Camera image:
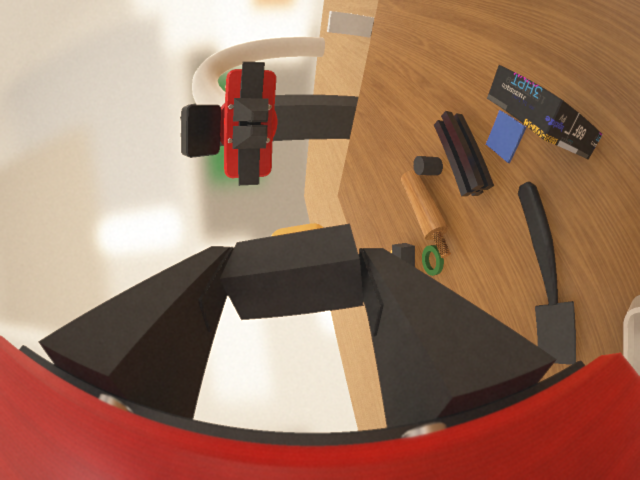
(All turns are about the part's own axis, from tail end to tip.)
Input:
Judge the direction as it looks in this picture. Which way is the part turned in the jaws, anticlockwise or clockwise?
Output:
Anticlockwise

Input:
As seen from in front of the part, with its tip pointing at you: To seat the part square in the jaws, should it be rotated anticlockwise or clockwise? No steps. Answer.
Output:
Anticlockwise

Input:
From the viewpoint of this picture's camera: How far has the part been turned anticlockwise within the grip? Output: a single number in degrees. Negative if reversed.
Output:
11

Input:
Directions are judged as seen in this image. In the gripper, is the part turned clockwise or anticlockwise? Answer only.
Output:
Anticlockwise
